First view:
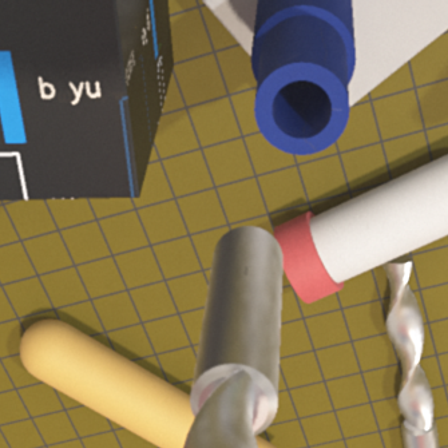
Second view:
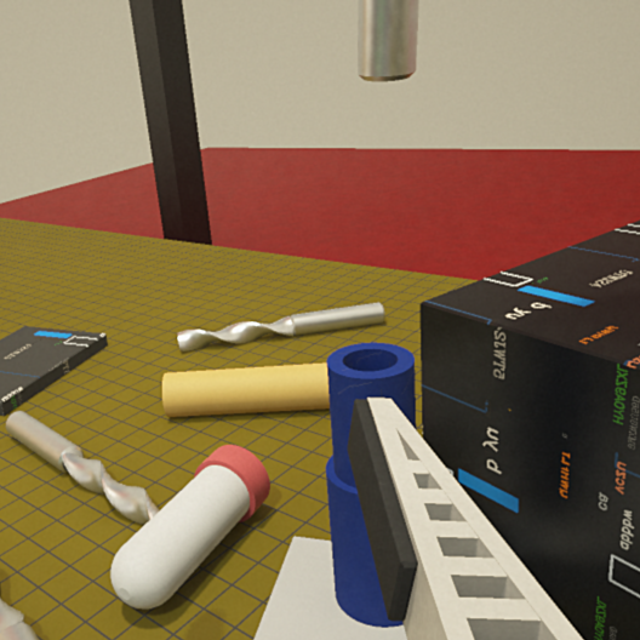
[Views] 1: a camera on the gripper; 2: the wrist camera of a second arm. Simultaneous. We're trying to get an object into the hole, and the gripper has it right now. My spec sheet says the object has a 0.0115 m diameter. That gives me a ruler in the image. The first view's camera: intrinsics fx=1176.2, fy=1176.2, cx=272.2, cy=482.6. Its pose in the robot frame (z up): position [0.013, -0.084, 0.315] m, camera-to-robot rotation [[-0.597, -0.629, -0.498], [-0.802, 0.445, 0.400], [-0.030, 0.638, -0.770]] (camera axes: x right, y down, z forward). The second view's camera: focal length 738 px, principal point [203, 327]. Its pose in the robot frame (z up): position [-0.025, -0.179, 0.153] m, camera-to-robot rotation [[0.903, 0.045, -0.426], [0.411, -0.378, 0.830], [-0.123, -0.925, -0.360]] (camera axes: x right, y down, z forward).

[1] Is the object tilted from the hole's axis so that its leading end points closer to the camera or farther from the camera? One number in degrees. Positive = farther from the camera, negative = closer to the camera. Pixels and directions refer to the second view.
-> 5
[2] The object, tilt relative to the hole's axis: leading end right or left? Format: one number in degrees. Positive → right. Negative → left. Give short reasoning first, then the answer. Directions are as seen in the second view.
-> Leading end at [386, 77]
10 mm back along its center line: [387, 24]
If it were straight, that would be at [384, 25]
The difference has a component of 3.1 px right
At about 5.26 px/mm, that's 3.1 / 5.26 = 0.6 mm
Its rear end leans asin(0.6 / 10) = 3° that way, so its leading end points left
=> -3
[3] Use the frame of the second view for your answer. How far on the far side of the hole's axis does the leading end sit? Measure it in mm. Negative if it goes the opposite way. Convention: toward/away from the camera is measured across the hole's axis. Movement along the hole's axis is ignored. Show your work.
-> The second view: leading end at [386, 77], hole at [370, 359]
The first view: leading end at [248, 256], hole at [301, 109]
Let g be the gap along the axis, d the offset away from the second view's camera, and s the offset to the right in the second view
s ≈ 5.7 mm
In the second view it looks 57.0 mm out along the axis: 0.91 g + 0.42 d - 0.01 s = 57.0
In the first view it looks -8.2 mm across the axis (right is positive): -0.64 d - 0.77 s = -8.2
Solving: g = 60.0 mm, d = 6.0 mm
=> 6.0
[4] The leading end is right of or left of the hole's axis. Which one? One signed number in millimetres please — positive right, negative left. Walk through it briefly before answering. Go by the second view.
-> Leading end at [386, 77], hole at [370, 359]
Gap along the axis ≈ 60.0 mm
Pushed straight in, it lands at [395, 348]
Its miss has a component of 25.6 px right
Scale that way ≈ 4.48 px/mm
Offset = 25.6 / 4.48 = 5.7 mm
=> 5.7
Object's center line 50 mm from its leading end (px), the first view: [233, 408]
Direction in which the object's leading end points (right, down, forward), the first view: [0.02, -0.56, 0.83]
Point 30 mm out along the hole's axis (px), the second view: [364, 231]
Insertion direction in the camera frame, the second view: [0.12, 0.92, 0.36]
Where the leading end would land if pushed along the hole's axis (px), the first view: [261, 113]
